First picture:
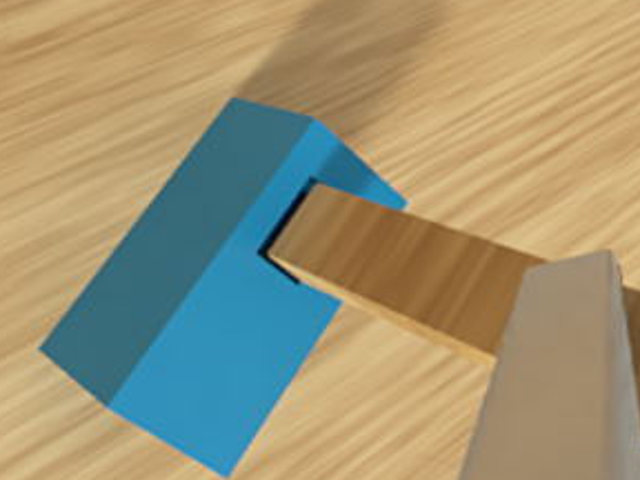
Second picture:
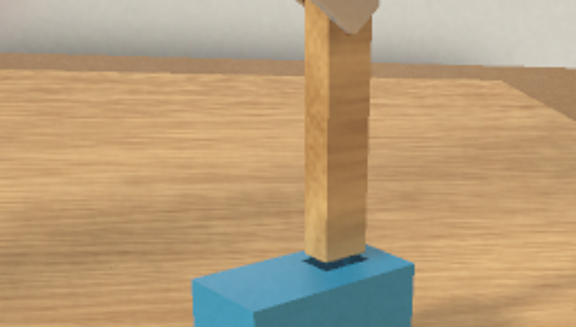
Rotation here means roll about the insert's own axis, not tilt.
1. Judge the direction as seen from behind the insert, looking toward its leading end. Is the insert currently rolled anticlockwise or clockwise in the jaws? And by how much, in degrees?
anticlockwise, 22°
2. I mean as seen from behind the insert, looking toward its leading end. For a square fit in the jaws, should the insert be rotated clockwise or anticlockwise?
clockwise
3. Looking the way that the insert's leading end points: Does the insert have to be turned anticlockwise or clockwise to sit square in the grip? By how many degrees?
clockwise, 22°
